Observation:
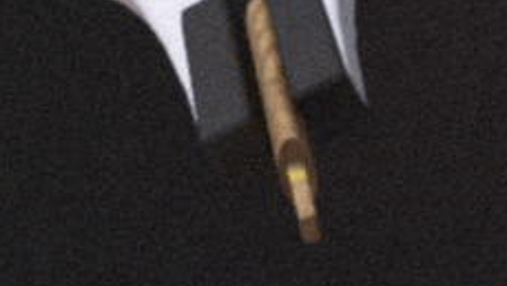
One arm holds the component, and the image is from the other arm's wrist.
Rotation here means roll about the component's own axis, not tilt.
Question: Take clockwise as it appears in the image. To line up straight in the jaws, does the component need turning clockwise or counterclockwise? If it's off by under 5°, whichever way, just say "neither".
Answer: counterclockwise
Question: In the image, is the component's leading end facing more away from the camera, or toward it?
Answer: toward
